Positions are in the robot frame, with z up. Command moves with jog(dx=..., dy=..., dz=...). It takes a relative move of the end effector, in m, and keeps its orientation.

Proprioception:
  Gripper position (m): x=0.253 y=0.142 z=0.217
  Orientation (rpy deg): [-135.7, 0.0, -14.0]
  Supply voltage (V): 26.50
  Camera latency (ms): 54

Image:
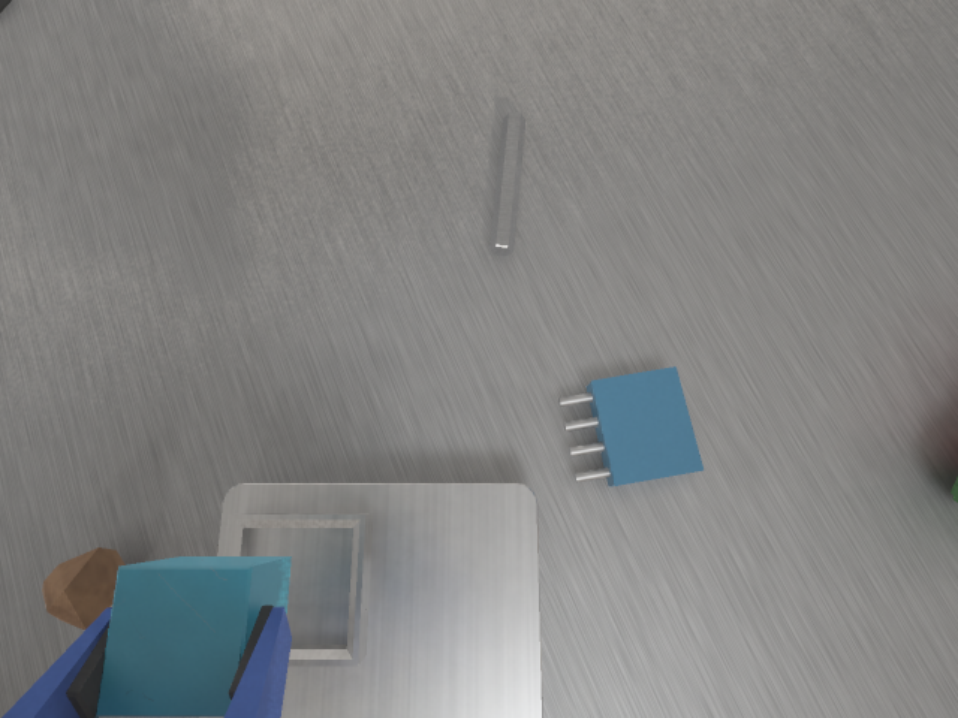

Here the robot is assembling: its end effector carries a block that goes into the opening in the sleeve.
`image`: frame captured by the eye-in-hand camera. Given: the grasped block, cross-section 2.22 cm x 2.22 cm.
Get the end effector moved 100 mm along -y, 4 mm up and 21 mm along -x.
jog(dx=-0.021, dy=-0.100, dz=0.004)
